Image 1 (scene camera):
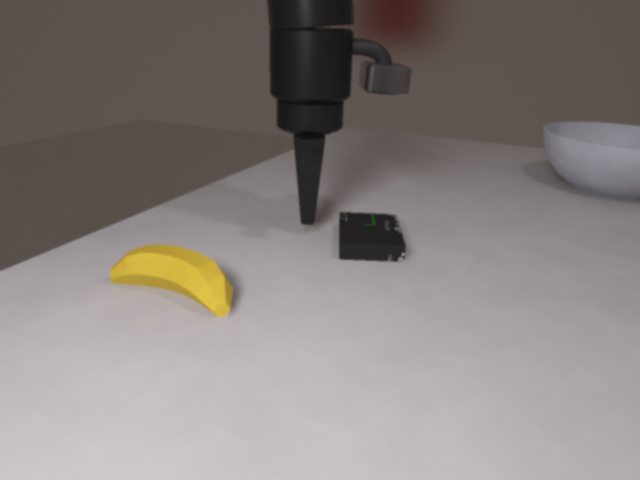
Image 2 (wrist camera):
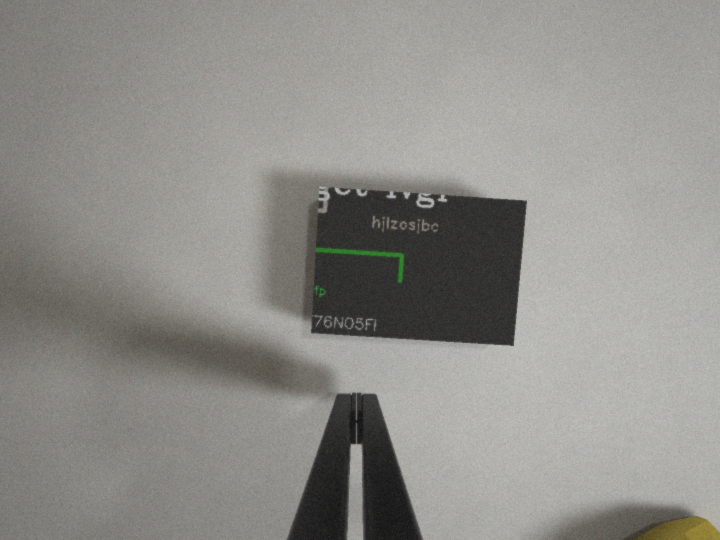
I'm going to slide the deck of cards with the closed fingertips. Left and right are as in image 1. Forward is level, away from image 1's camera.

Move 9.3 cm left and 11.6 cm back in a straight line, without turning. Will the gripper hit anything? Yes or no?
Yes
